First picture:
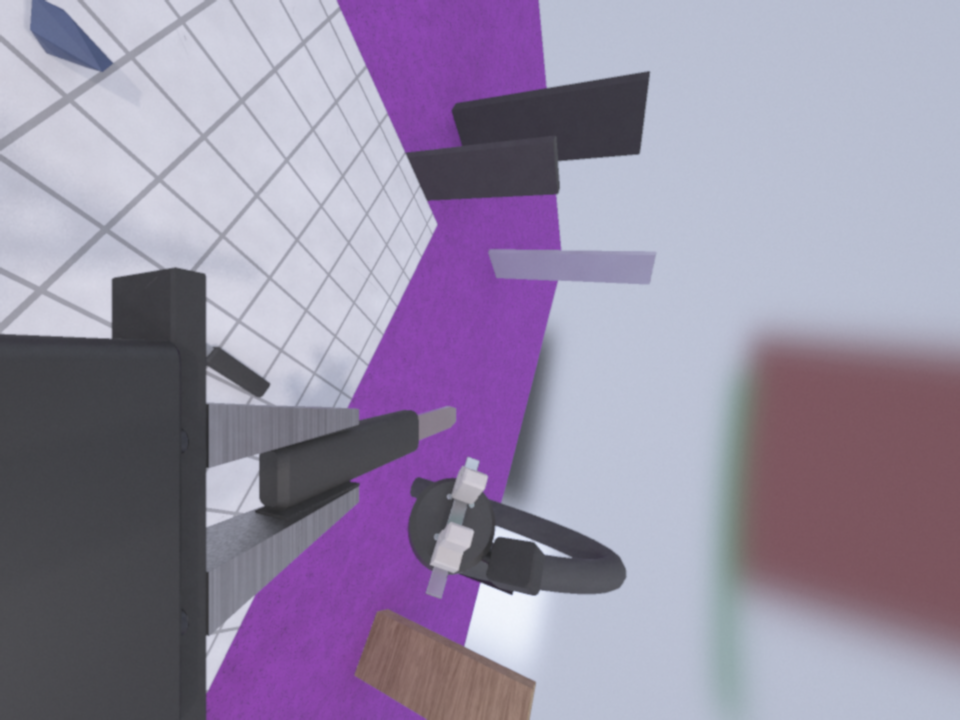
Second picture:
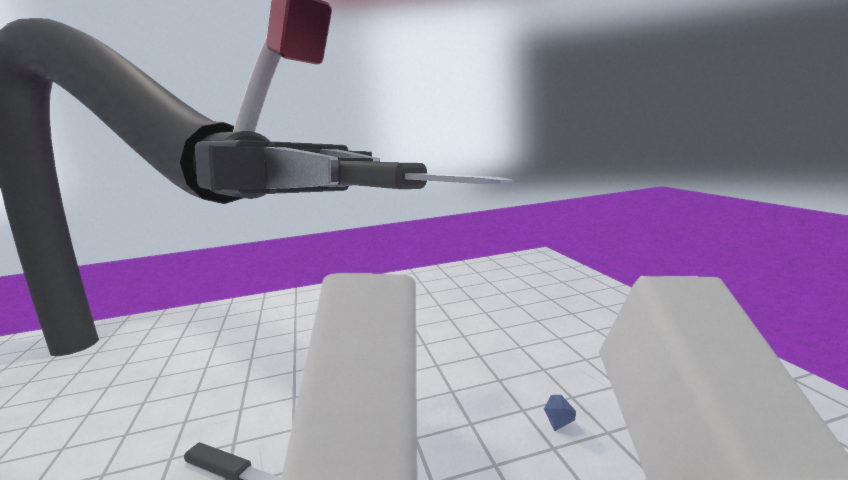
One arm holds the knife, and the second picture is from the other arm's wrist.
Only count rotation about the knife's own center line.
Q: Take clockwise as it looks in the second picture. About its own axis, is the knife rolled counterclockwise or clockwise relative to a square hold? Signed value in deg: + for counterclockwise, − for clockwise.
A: 0
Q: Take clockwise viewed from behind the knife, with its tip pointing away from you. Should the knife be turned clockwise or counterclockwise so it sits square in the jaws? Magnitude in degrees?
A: 0 degrees
